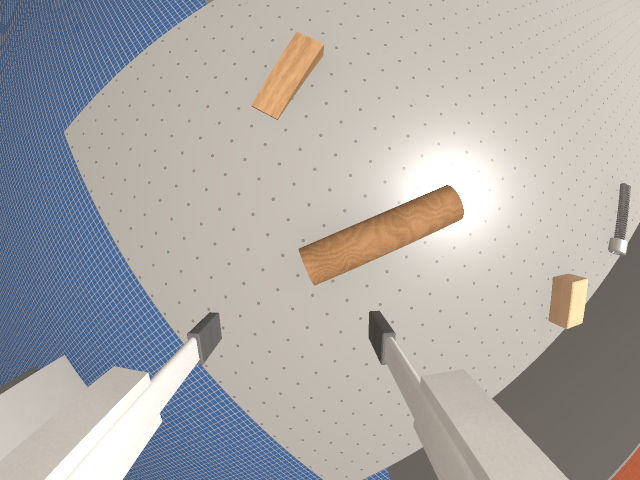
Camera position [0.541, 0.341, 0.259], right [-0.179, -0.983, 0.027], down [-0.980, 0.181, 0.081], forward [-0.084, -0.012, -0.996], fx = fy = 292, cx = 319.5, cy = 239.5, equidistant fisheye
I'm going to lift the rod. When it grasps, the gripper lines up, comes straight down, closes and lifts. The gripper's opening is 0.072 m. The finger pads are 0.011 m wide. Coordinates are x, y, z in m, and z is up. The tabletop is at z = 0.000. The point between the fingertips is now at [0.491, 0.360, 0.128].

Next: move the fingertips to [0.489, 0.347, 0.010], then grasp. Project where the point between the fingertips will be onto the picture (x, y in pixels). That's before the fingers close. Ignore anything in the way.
[316, 276]

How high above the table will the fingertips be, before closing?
0.010 m

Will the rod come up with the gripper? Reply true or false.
false

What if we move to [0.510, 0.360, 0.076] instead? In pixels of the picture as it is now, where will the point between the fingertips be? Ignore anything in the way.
[292, 269]

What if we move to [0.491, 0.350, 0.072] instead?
[313, 293]

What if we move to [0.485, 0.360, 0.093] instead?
[299, 314]

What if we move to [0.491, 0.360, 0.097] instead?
[296, 307]
